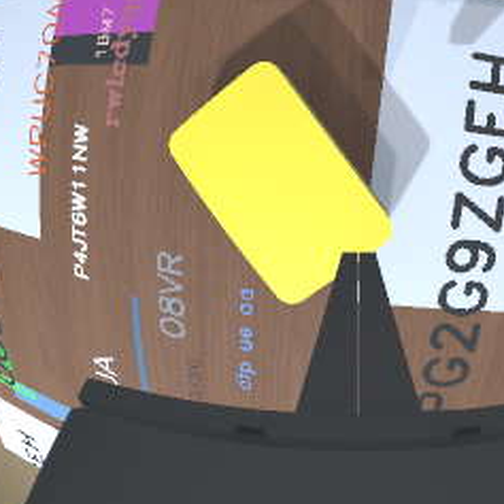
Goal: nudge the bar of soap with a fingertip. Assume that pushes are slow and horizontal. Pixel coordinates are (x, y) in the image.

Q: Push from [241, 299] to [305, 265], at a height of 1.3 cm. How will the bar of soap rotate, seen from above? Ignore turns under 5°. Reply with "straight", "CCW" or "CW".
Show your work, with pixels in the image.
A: In the image, it goes mostly right.
The center of mass is at [281, 182].
The push's line passes below the center of mass.
Pushing right, below the center of mass, turns it counterclockwise.
Answer: CCW
